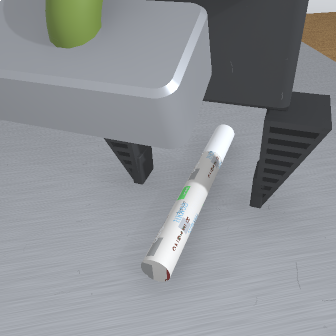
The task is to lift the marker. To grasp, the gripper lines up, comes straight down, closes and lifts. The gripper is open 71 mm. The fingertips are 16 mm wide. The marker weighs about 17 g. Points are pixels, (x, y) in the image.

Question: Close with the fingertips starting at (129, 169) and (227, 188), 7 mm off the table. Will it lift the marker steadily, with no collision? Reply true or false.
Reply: true
